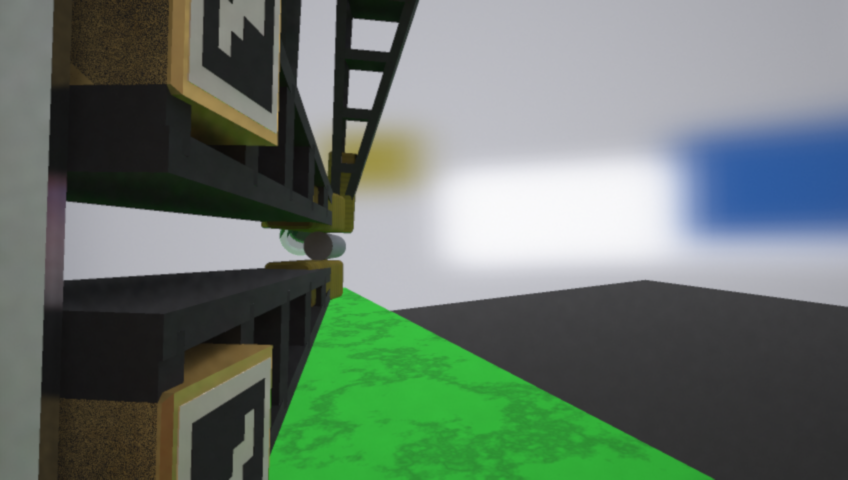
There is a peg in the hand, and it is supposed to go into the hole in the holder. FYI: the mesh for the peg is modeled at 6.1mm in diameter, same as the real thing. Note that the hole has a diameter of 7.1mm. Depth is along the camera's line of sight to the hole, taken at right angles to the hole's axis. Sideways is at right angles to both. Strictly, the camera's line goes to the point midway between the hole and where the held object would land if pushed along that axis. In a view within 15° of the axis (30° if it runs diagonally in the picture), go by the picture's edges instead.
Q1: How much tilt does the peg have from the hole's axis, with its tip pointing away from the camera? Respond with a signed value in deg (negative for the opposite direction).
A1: 19
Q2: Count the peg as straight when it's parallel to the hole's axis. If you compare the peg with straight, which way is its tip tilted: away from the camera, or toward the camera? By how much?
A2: Away from the camera, 19 degrees
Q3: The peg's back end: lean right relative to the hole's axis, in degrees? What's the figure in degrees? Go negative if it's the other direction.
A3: -8
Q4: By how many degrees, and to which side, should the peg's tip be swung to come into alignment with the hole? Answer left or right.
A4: 8 degrees, left
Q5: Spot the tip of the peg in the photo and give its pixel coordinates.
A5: x=334, y=246
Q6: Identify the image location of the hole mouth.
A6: x=299, y=237
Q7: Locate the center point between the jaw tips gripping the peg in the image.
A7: x=325, y=246
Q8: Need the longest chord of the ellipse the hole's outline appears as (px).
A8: 26 px
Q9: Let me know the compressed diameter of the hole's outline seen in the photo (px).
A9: 23 px
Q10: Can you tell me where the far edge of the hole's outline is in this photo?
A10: x=294, y=248
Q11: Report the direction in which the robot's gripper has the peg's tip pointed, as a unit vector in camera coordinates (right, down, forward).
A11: [-0.06, 0.01, 1.00]
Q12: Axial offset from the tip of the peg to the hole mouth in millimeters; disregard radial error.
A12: 7.5 mm
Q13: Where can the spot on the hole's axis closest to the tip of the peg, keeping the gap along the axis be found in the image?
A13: x=294, y=247
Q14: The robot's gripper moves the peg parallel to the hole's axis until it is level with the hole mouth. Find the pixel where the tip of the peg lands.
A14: x=337, y=237
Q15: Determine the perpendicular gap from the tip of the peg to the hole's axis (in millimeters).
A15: 10.8 mm
